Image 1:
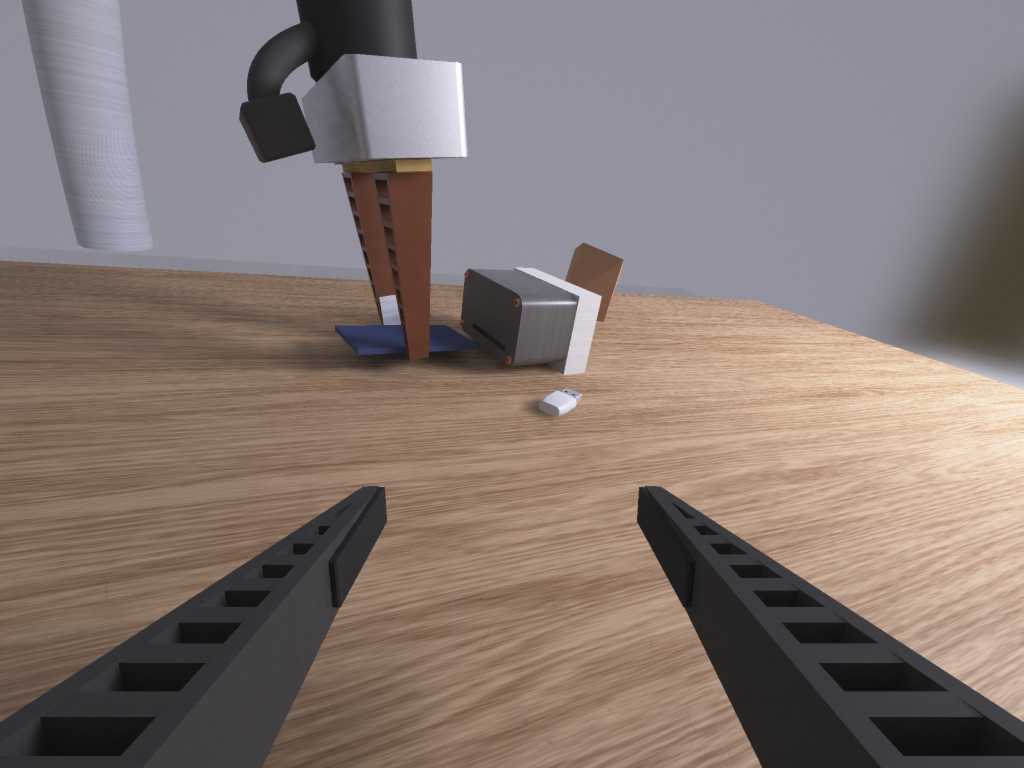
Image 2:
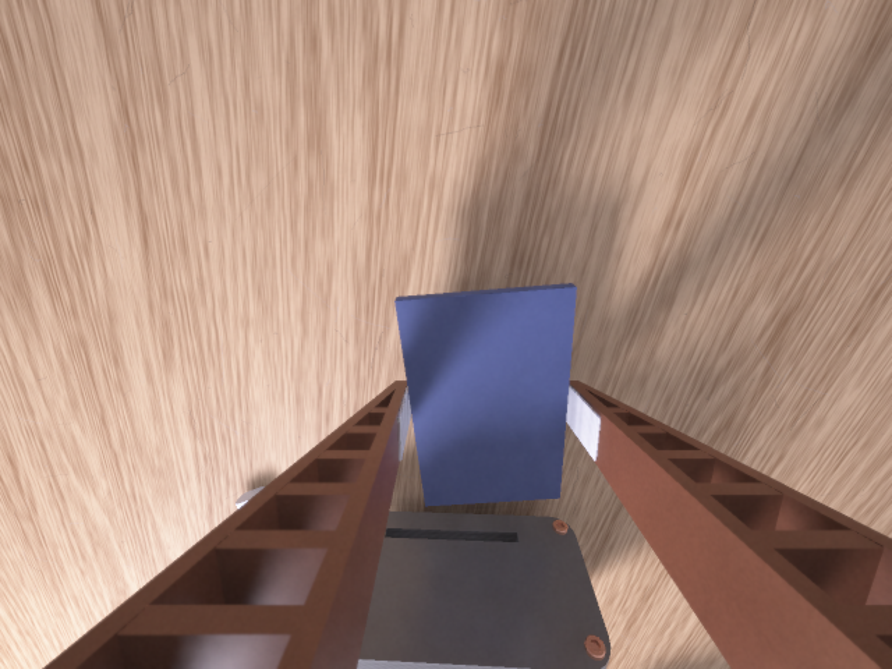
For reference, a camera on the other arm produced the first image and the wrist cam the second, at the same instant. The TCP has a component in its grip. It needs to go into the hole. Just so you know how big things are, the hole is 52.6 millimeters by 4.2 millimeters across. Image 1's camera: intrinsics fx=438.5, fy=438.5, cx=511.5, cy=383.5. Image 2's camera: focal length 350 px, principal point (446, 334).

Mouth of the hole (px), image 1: (487, 336)
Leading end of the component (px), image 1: (460, 336)
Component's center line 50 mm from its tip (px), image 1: (397, 337)
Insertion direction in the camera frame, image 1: [0.86, -0.10, 0.50]
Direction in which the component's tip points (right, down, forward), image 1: [0.81, -0.08, 0.58]
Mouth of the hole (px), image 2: (451, 535)
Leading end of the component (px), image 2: (491, 498)
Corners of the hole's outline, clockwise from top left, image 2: (386, 528), (517, 532), (518, 542), (384, 537)
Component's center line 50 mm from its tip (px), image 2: (487, 392)
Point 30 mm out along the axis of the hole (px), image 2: (451, 476)
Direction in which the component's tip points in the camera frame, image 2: [0.08, 0.90, 0.42]
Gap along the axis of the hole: 14.5 mm
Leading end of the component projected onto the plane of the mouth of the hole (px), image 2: (490, 525)
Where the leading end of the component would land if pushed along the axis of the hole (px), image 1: (478, 335)
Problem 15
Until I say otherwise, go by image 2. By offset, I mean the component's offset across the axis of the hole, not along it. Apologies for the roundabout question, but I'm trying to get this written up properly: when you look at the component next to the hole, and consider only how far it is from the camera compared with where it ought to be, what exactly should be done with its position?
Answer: Move it closer to the camera
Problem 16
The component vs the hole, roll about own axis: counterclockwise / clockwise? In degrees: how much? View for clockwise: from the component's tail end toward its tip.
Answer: Counterclockwise, 3°
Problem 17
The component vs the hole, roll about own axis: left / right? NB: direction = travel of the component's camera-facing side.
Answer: Right
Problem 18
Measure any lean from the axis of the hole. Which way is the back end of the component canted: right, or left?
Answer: It's canted left.
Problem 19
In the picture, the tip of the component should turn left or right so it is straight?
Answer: left
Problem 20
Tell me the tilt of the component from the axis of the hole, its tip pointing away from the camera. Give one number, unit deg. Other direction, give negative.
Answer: 3
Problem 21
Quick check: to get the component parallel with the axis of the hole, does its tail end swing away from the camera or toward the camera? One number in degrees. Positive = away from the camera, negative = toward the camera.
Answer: 3
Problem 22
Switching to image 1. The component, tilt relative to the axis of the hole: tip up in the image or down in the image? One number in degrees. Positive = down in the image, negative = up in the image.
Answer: 1
